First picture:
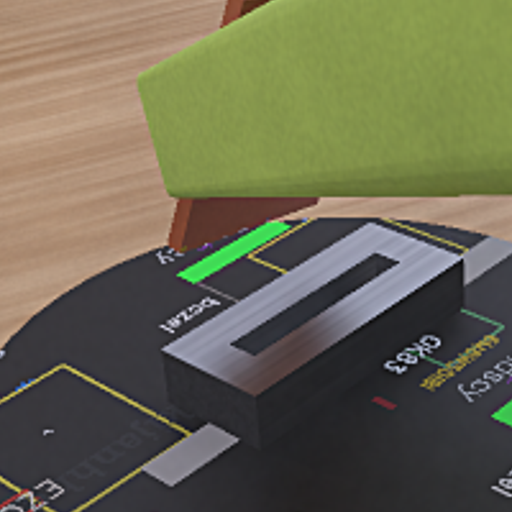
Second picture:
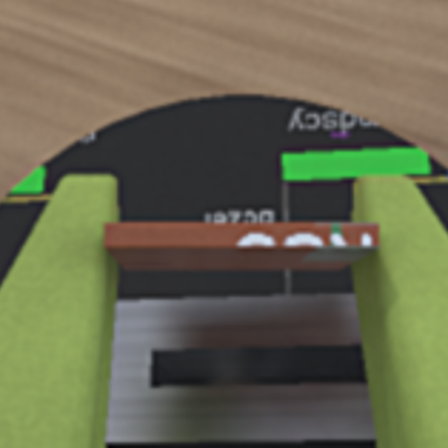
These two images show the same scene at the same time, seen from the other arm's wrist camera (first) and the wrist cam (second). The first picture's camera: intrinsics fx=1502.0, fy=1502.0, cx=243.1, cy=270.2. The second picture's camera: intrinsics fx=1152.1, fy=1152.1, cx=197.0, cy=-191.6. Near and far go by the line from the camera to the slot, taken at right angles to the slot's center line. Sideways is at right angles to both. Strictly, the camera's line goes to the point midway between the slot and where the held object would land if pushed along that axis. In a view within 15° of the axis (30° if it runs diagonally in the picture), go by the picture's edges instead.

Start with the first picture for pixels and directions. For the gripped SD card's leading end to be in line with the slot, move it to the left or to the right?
right
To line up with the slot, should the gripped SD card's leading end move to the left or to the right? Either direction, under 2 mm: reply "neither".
right
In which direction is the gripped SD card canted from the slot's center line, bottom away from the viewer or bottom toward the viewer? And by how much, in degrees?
4° away
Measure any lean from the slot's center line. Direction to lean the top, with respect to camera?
Away from the camera.
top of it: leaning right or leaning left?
right
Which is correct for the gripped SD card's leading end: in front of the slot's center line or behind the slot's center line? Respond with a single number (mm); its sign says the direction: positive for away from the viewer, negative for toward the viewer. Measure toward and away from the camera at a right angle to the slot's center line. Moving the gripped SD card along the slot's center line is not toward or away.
+4.8
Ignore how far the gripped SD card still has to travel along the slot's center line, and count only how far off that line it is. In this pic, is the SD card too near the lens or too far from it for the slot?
Too far
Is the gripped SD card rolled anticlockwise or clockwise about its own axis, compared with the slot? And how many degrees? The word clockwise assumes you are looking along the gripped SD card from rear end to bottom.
0°
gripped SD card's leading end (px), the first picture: [245, 224]
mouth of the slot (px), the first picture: [317, 301]
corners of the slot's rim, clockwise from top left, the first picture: [229, 344], [375, 252], [400, 262], [254, 356]
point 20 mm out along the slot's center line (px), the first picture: [307, 150]
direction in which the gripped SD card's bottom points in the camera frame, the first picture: [-0.23, 0.81, 0.54]
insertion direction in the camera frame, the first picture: [0.08, 0.86, 0.51]
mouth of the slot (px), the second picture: [263, 365]
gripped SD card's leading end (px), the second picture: [232, 259]
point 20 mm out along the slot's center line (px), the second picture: [236, 310]
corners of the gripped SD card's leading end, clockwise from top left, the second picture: [125, 249], [338, 249], [339, 269], [124, 269]
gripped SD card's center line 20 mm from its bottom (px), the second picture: [237, 245]
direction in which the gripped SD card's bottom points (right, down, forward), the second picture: [0.00, 0.42, 0.91]
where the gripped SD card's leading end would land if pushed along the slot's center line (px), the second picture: [243, 284]
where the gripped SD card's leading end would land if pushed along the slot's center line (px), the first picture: [250, 286]
